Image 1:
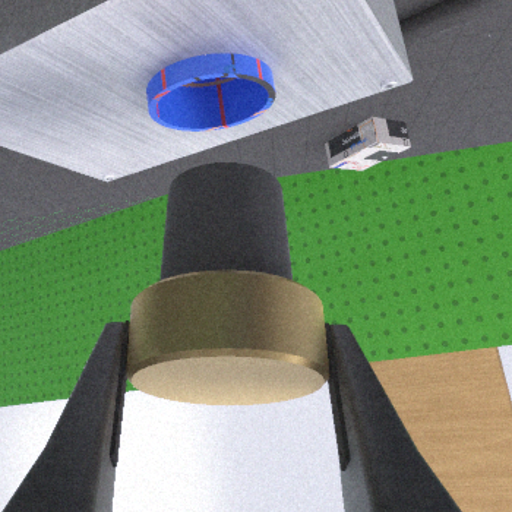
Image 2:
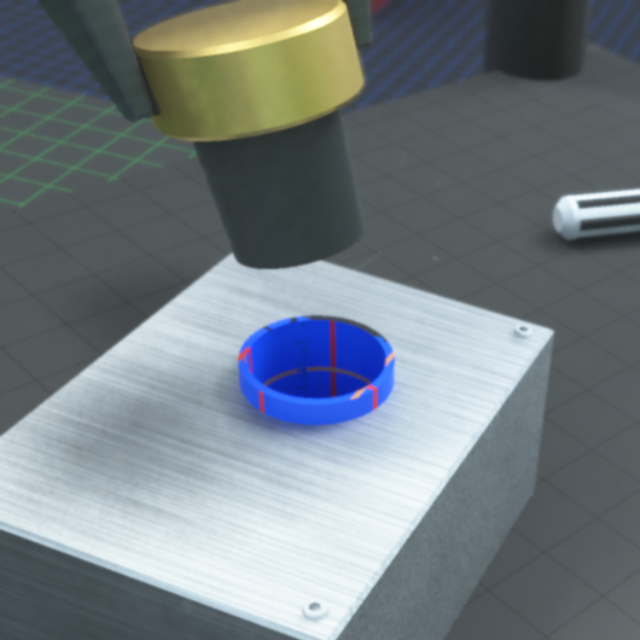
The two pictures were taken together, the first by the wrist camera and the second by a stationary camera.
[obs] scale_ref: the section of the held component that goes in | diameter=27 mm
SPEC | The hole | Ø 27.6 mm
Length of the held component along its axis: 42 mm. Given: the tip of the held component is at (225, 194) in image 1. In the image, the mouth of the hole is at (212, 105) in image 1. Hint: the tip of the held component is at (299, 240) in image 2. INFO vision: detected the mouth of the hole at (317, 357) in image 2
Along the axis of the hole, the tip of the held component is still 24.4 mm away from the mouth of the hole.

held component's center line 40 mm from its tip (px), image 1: (227, 375)
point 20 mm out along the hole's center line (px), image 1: (222, 182)
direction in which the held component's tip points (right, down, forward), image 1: [0.02, -0.85, 0.52]
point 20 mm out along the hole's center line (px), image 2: (315, 272)
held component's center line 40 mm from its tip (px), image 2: (239, 29)
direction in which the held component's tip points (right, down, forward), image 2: [0.14, 0.84, 0.53]
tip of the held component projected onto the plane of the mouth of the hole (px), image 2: (303, 345)
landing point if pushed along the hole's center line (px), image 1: (211, 95)
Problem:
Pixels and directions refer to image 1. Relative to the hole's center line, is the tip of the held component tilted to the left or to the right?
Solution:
right
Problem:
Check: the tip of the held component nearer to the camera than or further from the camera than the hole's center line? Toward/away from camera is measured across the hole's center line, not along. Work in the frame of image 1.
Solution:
nearer
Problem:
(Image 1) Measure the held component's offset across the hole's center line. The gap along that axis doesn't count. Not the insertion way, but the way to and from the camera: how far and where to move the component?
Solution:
5.3 mm farther from the camera
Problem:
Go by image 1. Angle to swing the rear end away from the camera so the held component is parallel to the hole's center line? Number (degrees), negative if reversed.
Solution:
15
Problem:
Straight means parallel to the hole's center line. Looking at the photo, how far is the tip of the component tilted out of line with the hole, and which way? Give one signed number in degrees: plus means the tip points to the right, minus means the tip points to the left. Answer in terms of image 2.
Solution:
13°
